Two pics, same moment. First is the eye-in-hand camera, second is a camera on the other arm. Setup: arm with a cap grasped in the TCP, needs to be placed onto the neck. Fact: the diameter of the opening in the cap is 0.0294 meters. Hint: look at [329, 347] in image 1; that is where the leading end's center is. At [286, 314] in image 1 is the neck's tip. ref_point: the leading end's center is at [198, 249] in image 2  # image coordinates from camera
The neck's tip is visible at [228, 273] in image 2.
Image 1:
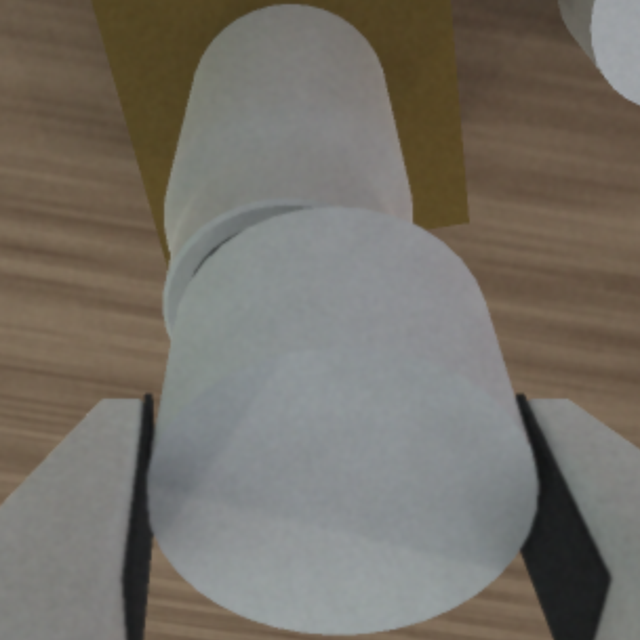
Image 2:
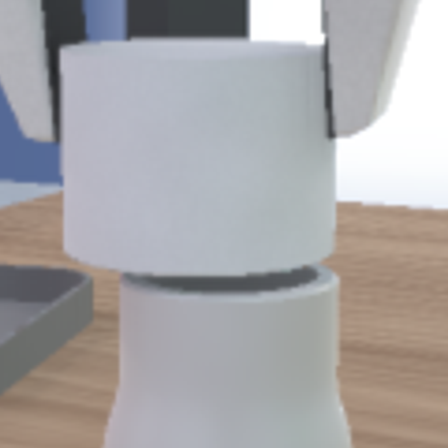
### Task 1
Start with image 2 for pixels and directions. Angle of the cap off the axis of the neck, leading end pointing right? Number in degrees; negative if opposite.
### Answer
0
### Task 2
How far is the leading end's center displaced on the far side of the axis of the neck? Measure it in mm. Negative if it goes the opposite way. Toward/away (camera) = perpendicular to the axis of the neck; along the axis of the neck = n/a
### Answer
4.1
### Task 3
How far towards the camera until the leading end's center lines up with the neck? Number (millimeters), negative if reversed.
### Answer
4.1
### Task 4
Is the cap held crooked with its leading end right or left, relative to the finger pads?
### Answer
Left
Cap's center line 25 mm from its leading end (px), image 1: [338, 505]
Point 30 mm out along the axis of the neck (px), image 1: [284, 501]
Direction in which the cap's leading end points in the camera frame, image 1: [0.06, -0.58, 0.82]
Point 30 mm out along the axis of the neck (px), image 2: [230, 30]
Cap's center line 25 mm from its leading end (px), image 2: [199, 50]
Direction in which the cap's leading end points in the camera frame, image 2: [0.00, 0.97, 0.25]
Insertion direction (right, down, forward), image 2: [0.00, 0.97, 0.25]
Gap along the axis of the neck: 2.3 mm
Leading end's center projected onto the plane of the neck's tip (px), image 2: [198, 266]
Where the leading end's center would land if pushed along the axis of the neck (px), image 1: [328, 336]
